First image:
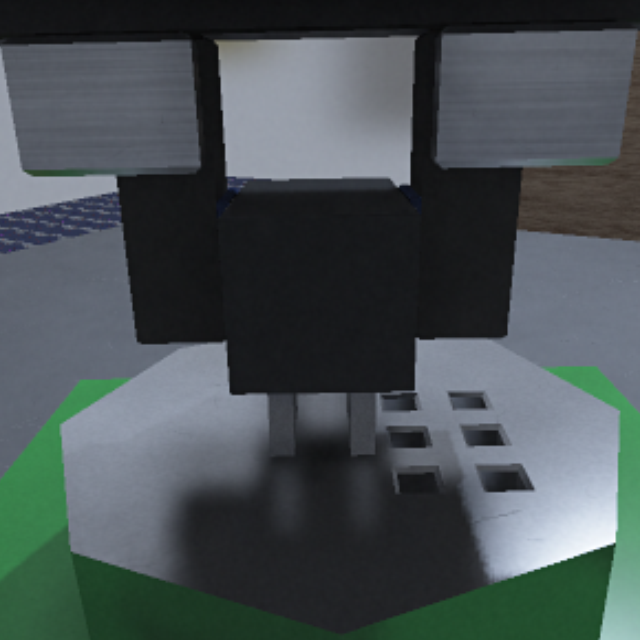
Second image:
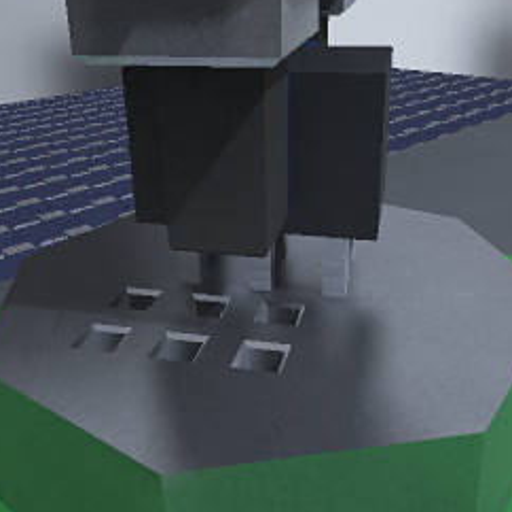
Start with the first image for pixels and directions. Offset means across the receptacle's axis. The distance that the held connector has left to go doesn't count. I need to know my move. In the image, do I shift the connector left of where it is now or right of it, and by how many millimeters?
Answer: Right of it, 20 mm
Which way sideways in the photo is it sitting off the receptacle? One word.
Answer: left
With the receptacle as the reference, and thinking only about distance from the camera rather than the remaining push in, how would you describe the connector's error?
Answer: Further from the camera than the target
